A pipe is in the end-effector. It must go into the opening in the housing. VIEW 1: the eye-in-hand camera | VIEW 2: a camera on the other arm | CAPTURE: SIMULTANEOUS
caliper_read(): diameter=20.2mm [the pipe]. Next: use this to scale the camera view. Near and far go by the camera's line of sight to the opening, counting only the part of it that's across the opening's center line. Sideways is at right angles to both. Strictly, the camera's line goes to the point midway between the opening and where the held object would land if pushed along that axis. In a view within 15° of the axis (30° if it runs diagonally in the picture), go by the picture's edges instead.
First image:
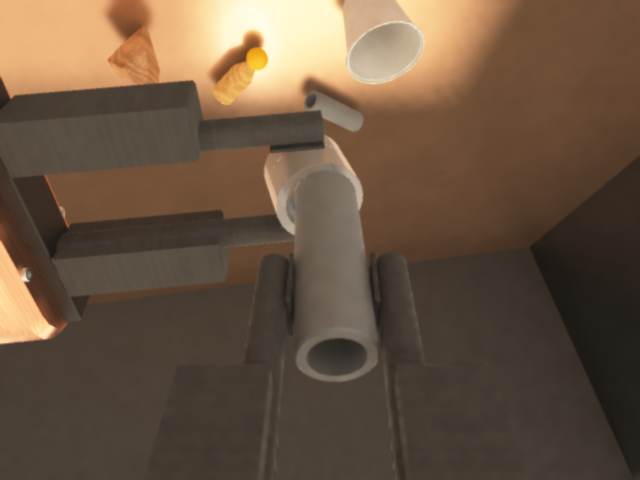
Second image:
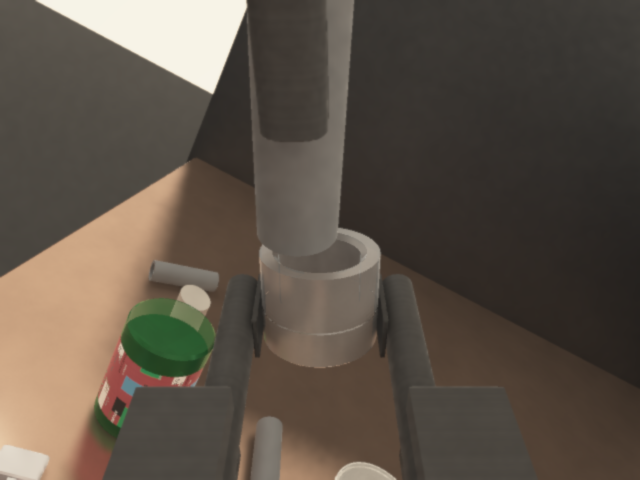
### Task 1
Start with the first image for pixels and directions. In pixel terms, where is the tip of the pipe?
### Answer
(325, 196)
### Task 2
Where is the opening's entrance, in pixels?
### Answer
(320, 203)
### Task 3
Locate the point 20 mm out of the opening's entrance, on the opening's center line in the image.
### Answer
(336, 236)
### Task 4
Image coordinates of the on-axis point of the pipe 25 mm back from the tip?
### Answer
(329, 246)
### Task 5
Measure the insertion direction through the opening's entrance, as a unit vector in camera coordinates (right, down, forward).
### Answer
[-0.25, -0.59, 0.77]
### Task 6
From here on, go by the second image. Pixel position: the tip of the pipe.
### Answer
(297, 230)
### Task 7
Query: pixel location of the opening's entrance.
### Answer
(319, 250)
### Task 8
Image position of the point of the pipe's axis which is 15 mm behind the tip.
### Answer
(298, 179)
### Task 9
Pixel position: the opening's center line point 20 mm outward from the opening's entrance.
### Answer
(319, 174)
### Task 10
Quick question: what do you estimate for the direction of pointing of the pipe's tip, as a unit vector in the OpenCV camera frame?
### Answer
[-0.04, 0.79, 0.61]
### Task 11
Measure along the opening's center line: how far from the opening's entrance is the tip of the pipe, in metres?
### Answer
0.0051 m
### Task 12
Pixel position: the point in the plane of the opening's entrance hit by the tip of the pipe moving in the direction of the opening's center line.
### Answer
(297, 249)
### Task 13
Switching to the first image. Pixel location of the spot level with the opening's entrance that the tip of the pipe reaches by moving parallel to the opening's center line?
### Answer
(321, 188)
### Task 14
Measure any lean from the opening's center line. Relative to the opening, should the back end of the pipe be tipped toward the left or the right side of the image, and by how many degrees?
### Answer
Toward the right side, 13 degrees
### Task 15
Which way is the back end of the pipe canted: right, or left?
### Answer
It's canted left.
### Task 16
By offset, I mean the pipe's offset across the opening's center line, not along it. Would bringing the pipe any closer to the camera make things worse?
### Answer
Yes
